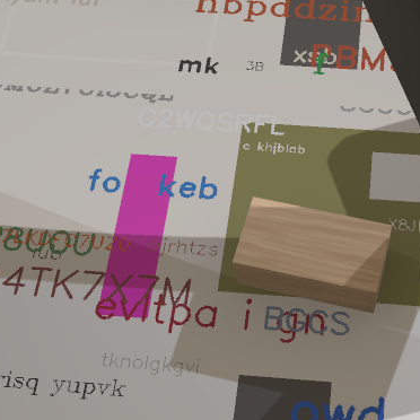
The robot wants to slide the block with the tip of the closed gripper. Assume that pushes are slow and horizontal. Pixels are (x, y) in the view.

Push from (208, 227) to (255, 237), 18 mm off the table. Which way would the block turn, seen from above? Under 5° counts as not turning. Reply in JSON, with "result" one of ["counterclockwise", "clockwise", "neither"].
{"result": "neither"}

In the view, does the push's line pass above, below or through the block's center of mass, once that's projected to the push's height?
Through it

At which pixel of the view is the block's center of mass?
(313, 255)

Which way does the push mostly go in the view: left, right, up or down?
right
